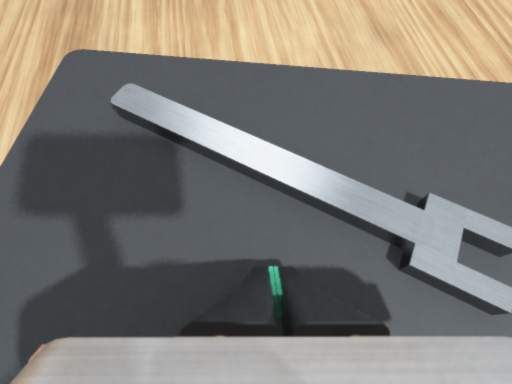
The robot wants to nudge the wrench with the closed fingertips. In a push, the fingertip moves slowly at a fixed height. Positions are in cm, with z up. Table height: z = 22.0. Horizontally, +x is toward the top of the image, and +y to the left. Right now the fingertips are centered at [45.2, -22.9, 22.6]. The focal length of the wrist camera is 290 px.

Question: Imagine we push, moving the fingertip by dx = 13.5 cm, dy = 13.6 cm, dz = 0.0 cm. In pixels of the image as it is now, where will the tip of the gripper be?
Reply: [48, 53]

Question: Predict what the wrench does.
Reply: It slides along with almost no turn.

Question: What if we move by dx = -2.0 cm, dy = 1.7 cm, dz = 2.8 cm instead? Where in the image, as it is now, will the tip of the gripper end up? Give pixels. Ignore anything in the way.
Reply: [224, 325]
